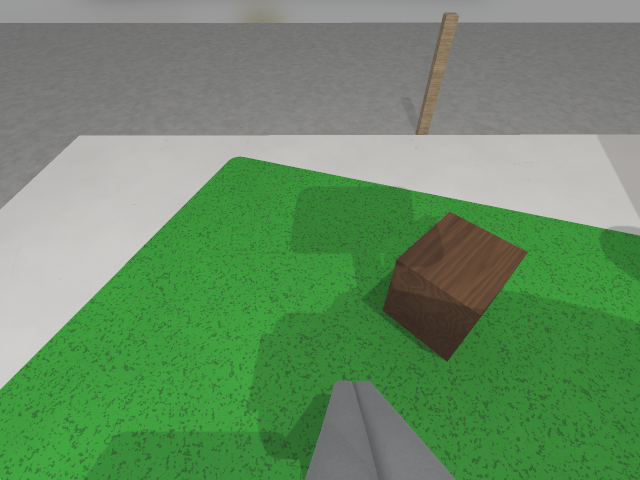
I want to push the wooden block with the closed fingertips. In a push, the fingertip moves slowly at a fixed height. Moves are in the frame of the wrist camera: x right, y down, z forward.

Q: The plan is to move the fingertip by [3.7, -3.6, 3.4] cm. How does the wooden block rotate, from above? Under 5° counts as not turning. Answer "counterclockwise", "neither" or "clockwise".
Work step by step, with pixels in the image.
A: The push goes from [352, 390] to [421, 283].
In the image, it goes mostly up.
The center of mass is at [448, 284].
The push's line passes left of the center of mass.
Pushing up, left of the center of mass, turns it clockwise.
Answer: clockwise
